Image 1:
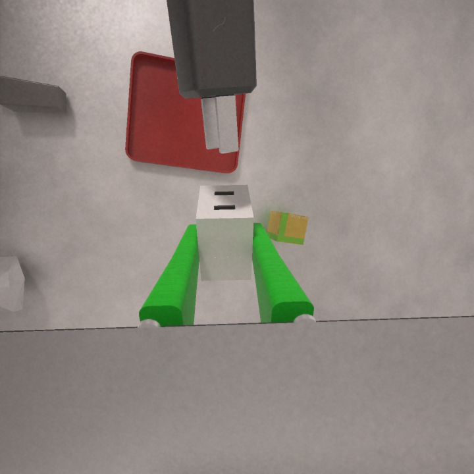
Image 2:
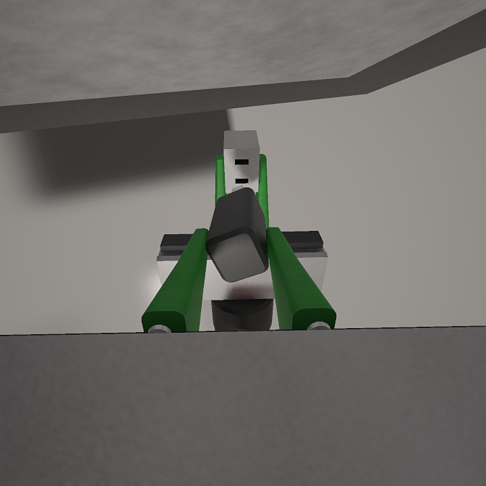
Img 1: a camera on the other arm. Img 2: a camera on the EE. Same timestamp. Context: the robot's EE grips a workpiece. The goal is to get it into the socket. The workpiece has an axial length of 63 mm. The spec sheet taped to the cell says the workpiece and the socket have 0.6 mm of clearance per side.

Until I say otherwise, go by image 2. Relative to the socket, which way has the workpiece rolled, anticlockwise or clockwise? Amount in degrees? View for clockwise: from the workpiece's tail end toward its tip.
Anticlockwise, 23 degrees
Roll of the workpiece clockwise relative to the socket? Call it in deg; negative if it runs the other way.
-23
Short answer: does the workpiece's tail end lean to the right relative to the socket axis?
No
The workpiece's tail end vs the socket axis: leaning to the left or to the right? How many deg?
Left, 3 degrees
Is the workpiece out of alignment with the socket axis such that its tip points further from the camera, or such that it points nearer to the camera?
Further
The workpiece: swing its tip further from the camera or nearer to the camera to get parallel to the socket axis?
Nearer
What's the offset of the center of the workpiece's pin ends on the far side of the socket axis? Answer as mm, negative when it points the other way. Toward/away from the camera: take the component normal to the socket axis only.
5
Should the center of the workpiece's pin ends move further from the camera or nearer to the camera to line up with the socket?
Nearer
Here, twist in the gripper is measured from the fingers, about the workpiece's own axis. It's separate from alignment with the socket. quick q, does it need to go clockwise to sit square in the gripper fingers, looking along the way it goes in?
yes
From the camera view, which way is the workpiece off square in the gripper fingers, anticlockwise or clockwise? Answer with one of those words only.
anticlockwise
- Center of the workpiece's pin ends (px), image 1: (221, 150)
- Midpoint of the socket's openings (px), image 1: (224, 200)
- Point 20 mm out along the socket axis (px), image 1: (223, 151)
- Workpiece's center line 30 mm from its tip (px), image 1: (212, 49)
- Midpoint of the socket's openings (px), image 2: (241, 171)
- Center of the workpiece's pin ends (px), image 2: (242, 197)
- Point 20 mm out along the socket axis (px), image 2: (242, 187)
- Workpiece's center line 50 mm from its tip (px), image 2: (238, 241)
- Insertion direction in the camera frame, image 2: [-0.02, -0.64, 0.77]
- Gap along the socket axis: 22 mm
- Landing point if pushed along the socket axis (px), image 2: (241, 179)
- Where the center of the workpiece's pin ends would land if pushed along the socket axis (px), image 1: (223, 205)
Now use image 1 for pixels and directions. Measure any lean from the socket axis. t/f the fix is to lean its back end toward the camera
true
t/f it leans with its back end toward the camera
false
